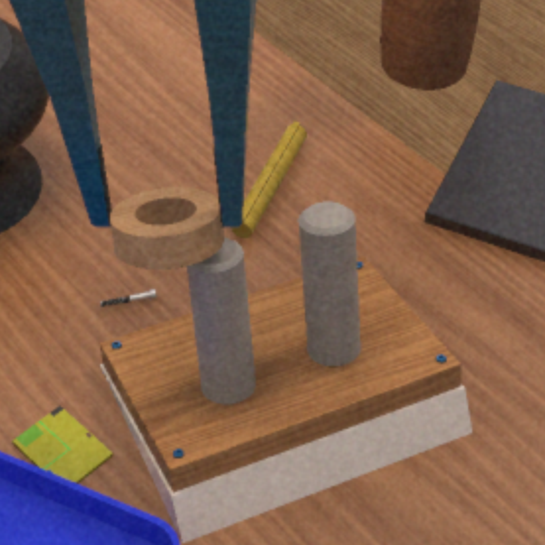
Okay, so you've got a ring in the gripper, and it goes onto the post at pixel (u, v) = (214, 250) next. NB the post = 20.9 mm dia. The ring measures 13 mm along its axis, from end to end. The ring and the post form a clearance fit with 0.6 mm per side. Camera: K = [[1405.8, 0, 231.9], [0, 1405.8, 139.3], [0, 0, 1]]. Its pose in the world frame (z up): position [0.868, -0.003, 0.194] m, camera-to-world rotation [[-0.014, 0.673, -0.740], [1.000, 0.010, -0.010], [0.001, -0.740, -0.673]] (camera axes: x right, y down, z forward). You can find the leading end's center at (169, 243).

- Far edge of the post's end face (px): (212, 236)
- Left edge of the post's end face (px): (190, 253)
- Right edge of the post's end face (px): (237, 247)
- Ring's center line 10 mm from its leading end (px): (166, 218)
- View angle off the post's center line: 54 deg
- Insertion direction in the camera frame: [0.08, 0.85, 0.52]
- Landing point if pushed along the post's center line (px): (170, 250)
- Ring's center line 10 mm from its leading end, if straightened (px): (166, 220)
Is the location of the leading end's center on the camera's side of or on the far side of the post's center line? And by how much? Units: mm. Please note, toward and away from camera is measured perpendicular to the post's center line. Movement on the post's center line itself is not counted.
3.2 mm to the far side
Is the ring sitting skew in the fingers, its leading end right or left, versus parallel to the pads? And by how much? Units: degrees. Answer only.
1 deg right
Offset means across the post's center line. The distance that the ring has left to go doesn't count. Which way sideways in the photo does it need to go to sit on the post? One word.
right
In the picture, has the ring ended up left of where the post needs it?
Yes
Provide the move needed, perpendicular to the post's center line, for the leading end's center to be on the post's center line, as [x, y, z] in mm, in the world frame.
[1.2, 15.8, 1.6]
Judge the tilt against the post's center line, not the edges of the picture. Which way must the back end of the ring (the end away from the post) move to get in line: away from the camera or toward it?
Toward it
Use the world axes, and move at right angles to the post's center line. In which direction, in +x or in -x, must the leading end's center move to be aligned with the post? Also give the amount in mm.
1.2 mm +x
